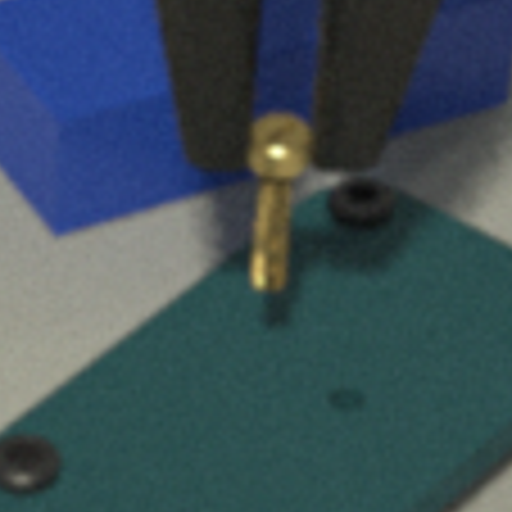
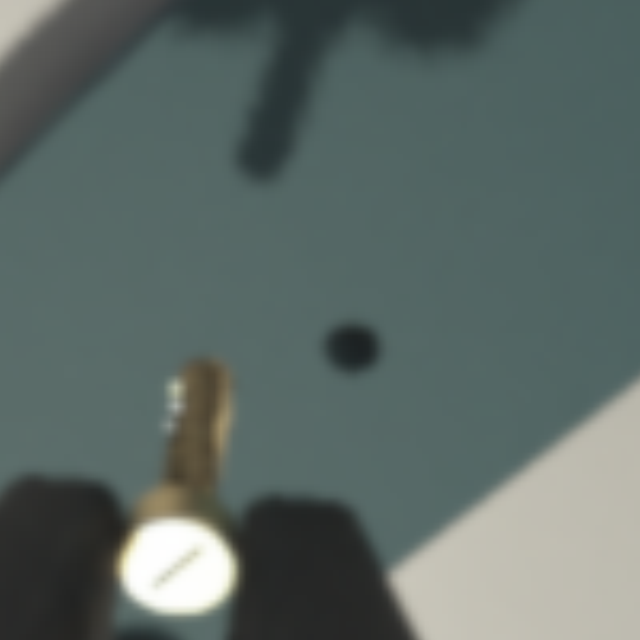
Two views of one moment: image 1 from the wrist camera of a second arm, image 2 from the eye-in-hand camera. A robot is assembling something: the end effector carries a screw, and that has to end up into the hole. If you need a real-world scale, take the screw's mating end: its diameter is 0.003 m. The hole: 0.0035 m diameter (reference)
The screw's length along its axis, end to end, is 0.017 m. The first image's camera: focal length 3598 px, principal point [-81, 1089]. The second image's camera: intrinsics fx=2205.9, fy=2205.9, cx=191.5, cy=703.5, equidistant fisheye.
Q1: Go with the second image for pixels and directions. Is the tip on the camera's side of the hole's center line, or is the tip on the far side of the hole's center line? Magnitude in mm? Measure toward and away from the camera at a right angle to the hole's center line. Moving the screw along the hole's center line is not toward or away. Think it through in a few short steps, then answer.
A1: The second image: tip at [206, 378], hole at [352, 348]
The first image: tip at [268, 281], hole at [346, 399]
Let g be the gap along the axis, d the offset away from the second image's camera, and s the offset to the right in the second image
s ≈ -8.1 mm
In the second image it looks 1.9 mm out along the axis: 0.51 g + 0.86 d + 0.05 s = 1.9
In the first image it looks 10.0 mm out along the axis: 0.78 g - 0.63 d + 0.08 s = 10.0
Solving: g = 10.7 mm, d = -3.7 mm
Answer: camera's side, 3.7 mm
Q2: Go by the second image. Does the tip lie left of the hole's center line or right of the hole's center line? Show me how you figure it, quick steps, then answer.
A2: Tip at [206, 378], hole at [352, 348]
Gap along the axis ≈ 10.8 mm
Pushed straight in, it lands at [220, 281]
Its miss has a component of 137.6 px left
Scale that way ≈ 17.04 px/mm
Offset = 137.6 / 17.04 = 8.1 mm
Answer: left
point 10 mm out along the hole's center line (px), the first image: [356, 314]
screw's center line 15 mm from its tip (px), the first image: [279, 149]
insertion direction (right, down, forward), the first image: [0.00, 0.64, 0.77]
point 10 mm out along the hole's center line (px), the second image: [348, 440]
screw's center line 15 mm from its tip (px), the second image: [179, 545]
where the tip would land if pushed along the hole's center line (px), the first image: [259, 373]
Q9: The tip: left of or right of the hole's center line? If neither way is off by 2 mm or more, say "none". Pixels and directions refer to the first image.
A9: left
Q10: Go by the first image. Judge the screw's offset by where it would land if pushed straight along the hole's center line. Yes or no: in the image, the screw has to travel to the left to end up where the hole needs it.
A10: No
